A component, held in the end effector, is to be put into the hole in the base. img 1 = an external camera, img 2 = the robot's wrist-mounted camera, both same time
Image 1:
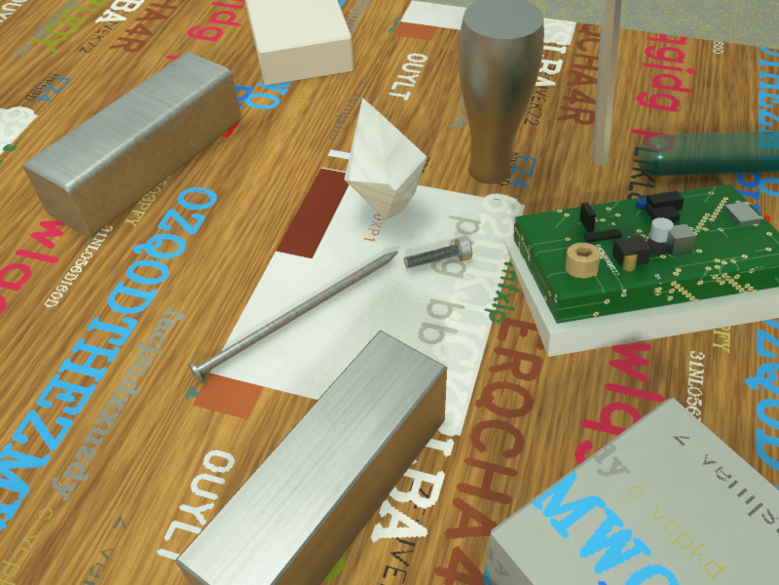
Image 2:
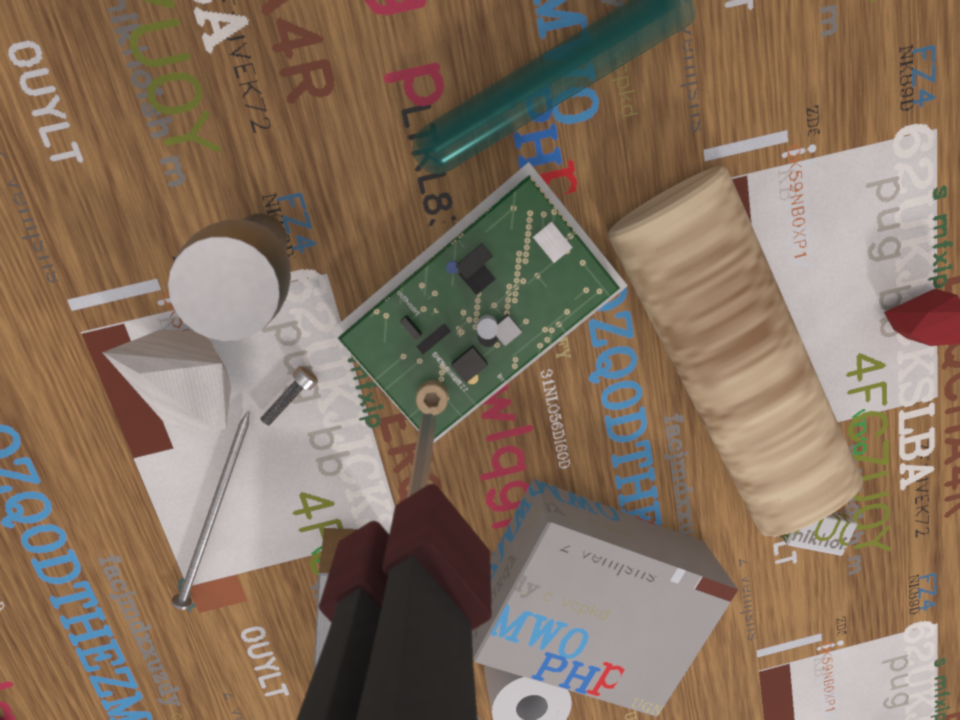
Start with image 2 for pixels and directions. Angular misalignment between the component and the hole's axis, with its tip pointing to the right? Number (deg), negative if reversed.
0

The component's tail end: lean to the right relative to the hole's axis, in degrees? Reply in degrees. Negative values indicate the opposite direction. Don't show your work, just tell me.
0

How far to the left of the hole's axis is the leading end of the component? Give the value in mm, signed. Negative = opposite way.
-0.8

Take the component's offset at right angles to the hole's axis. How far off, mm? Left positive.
-0.8 mm

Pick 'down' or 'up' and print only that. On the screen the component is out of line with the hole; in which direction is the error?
up

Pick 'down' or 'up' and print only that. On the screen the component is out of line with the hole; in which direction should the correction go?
down

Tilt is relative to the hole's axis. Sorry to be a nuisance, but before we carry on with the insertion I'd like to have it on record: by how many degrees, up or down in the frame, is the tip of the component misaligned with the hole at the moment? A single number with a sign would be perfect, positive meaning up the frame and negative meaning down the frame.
+8°
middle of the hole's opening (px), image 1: (583, 251)
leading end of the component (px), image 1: (600, 161)
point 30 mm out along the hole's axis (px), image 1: (595, 158)
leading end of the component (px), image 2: (428, 419)
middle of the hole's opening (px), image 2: (431, 400)
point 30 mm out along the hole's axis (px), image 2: (425, 429)
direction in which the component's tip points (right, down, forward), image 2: [0.00, -0.34, 0.94]
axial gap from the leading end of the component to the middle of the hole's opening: 28.1 mm
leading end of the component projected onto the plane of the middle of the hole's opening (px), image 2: (434, 393)
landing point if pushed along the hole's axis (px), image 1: (588, 248)

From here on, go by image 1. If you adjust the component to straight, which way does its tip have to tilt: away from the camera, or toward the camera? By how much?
Toward the camera, 8 degrees

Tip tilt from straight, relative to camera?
8° away from the camera.

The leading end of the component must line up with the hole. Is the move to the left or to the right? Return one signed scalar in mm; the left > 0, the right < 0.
1.3
